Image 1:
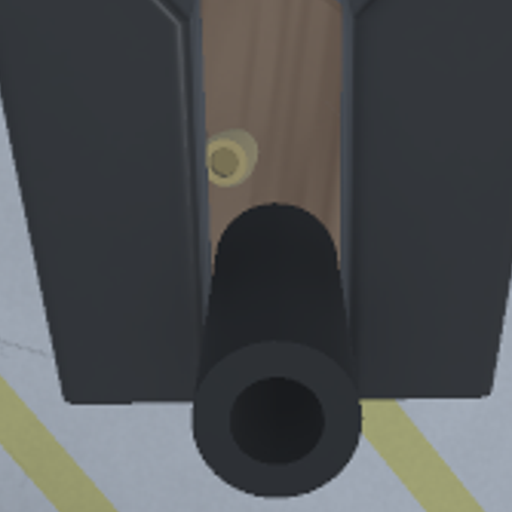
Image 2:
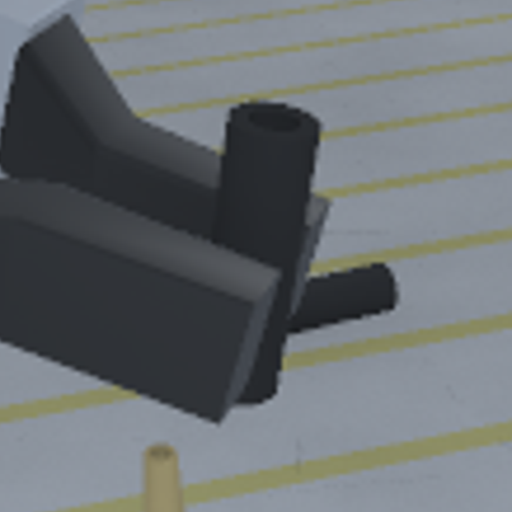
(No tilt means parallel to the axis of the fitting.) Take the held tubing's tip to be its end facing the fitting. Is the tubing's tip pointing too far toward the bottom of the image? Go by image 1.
No
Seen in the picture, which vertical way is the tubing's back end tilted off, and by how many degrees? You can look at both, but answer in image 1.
Down, 10°
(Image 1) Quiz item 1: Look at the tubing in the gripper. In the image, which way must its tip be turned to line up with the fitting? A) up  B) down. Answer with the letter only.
B
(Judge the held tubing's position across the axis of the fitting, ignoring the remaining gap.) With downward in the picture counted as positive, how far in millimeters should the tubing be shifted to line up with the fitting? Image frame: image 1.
-6 mm
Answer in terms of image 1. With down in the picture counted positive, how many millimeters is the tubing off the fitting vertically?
6 mm
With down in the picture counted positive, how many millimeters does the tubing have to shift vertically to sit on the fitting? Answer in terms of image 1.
-6 mm
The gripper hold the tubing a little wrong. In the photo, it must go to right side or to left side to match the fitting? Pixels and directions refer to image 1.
Left side
